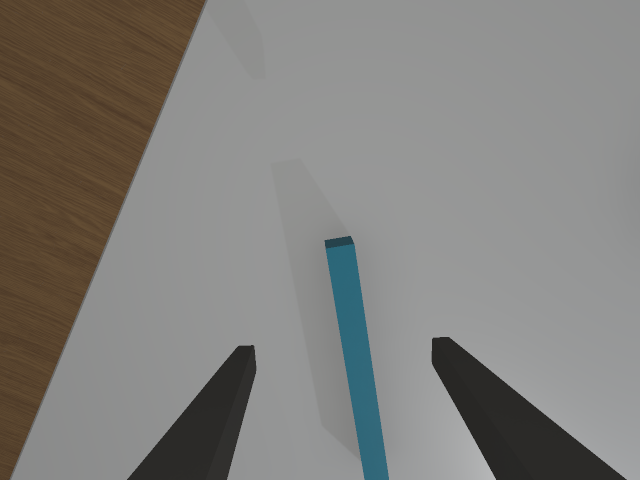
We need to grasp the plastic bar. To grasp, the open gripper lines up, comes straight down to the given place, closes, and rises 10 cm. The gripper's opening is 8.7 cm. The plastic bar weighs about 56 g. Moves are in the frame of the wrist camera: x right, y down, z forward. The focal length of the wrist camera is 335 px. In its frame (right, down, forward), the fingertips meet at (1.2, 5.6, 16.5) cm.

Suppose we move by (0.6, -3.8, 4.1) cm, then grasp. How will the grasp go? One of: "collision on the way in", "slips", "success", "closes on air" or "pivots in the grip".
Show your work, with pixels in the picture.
Open fingertips: (278, 271) and (420, 266)
Their height above the table: 1.0 cm
Way in: clear.
The fingers overlap it by 1.1 cm from their tips.
Width at the pads: 1.7 cm
Once gripped, the pads press on it head-on.
Weight: about 56 g
Center of mass: (358, 368), 7.0 cm horizontally from the middle of where it's gripped
The pads can hold that.
Answer: success

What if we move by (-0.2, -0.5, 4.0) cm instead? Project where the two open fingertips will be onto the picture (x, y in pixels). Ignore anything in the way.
(264, 326) and (406, 320)

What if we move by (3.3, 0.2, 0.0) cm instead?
(323, 360) and (499, 353)

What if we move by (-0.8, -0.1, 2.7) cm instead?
(249, 337) and (401, 331)
